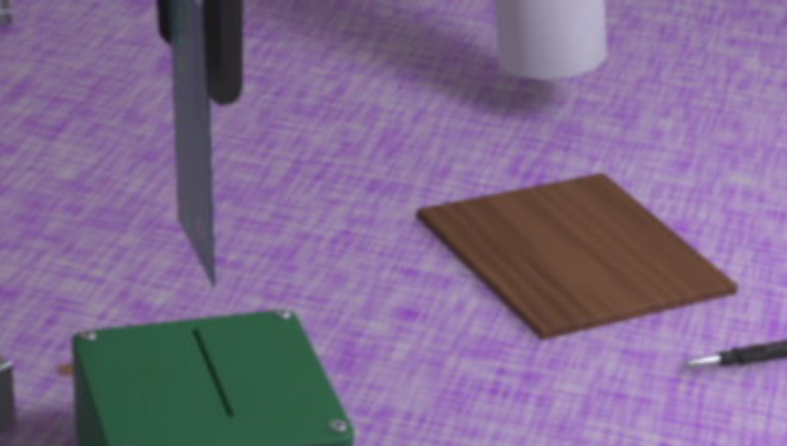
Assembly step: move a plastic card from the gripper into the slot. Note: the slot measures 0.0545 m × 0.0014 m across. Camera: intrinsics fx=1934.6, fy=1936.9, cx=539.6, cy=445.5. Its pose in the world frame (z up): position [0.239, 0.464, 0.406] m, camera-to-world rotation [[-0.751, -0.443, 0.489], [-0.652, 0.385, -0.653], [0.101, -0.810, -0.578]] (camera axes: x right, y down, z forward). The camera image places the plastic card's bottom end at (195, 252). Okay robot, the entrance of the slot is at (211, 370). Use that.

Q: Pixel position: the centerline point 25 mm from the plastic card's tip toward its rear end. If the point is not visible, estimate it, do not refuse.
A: (193, 179)
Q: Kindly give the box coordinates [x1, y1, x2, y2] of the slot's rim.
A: [192, 328, 231, 414]
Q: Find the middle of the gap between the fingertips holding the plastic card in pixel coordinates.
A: (199, 73)
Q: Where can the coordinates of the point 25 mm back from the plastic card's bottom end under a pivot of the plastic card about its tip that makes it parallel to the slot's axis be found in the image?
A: (195, 182)
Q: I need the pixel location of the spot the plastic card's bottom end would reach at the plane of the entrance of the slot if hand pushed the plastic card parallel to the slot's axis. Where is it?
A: (196, 368)
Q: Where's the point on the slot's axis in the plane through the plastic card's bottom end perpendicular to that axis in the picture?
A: (211, 253)
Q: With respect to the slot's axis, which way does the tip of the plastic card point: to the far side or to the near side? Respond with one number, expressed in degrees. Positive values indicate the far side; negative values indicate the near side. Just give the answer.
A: -6
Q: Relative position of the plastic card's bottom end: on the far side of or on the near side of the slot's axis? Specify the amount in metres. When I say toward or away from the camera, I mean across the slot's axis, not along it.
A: 0.0008 m to the far side
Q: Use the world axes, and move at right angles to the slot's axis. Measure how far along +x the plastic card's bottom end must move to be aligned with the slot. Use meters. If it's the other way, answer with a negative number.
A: -0.0039
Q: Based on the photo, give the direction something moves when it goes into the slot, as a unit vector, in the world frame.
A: [0.00, 0.00, -1.00]
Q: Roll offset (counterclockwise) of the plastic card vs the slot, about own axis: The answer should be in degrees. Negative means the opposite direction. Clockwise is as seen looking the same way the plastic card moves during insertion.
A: -1
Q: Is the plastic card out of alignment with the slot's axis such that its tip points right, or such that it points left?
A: right
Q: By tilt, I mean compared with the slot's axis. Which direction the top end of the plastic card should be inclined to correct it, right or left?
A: It should be inclined to the right.
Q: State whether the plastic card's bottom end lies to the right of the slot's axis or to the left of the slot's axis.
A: left
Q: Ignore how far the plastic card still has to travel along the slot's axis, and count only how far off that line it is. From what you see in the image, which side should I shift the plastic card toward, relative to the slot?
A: The right
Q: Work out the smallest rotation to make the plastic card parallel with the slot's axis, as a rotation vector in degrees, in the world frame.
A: [-3, -6, 0]
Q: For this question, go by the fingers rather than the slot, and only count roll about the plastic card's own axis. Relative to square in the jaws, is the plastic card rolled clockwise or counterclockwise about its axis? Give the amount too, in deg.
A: 3° clockwise
